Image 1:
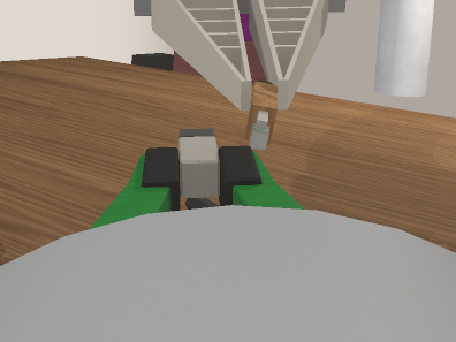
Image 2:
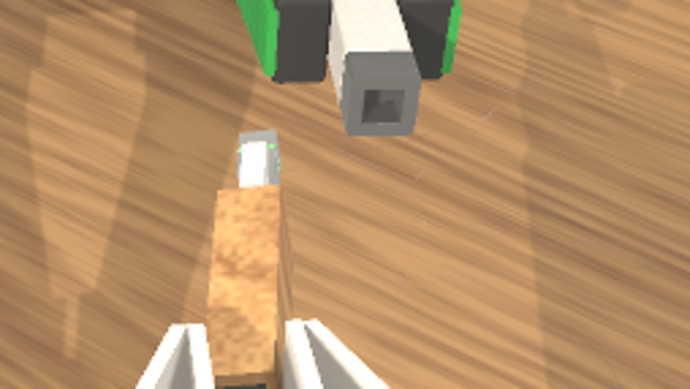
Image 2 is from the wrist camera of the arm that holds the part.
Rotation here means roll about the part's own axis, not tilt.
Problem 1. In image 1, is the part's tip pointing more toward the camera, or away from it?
toward
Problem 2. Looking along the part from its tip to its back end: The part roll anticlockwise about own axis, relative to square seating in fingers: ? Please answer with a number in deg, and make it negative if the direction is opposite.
-12
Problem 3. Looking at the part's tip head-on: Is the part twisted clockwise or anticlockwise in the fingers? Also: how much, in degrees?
12° clockwise
